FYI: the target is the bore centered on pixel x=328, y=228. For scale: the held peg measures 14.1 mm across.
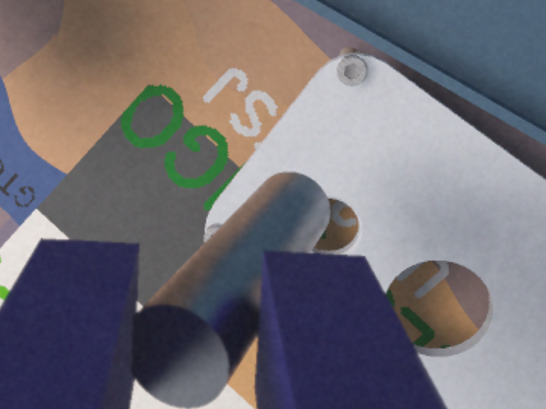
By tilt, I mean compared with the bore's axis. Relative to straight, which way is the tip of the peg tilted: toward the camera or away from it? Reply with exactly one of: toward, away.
toward
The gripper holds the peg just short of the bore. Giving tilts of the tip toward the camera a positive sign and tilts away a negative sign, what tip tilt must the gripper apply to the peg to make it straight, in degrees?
-2°
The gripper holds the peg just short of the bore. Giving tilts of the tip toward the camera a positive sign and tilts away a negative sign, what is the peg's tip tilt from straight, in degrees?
+2°
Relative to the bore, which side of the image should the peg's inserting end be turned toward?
Left
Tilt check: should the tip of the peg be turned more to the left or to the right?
left
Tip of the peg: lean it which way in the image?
Left
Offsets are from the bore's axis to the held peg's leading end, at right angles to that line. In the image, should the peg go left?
No
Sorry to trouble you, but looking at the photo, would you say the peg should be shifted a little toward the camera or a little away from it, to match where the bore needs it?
away
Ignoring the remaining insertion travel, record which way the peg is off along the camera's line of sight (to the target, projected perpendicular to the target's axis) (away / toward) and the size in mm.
Toward, 18.1 mm
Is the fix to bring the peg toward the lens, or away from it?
Away from the lens, 18.1 mm.
